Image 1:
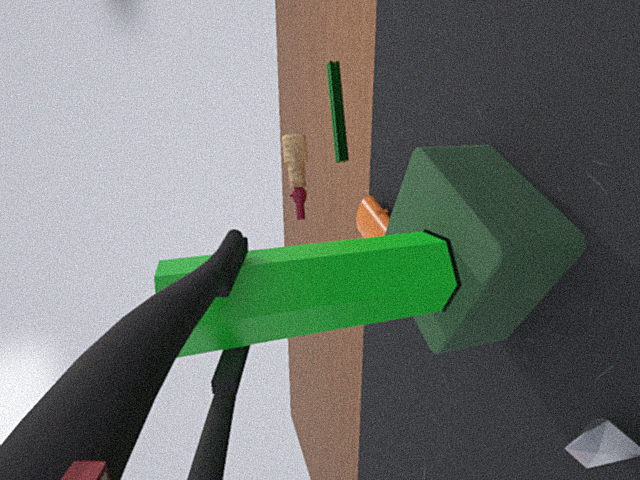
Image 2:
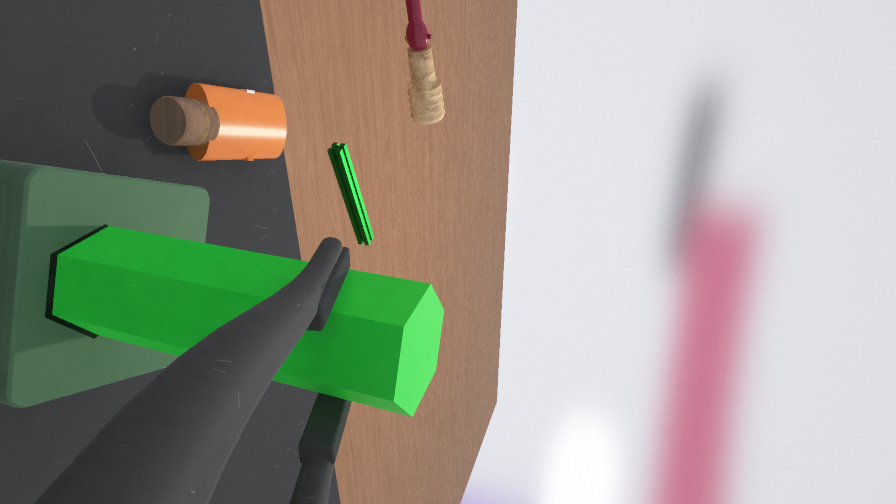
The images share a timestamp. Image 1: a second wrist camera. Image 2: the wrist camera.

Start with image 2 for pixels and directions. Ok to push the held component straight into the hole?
Yes. It's lined up and straight, so guide it straight in.
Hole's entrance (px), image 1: (434, 269)
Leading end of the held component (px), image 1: (431, 270)
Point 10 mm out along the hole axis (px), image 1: (414, 272)
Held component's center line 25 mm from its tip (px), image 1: (380, 277)
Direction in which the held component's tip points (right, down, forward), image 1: [0.96, -0.10, 0.28]
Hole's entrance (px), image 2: (99, 281)
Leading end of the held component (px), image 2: (103, 280)
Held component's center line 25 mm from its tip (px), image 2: (163, 294)
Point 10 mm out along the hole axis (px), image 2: (123, 286)
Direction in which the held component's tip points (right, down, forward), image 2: [-0.95, -0.15, 0.29]
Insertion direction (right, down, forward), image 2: [-0.95, -0.15, 0.29]
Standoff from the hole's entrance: 1.4 mm
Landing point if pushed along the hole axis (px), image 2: (100, 280)
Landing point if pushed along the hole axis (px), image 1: (433, 269)
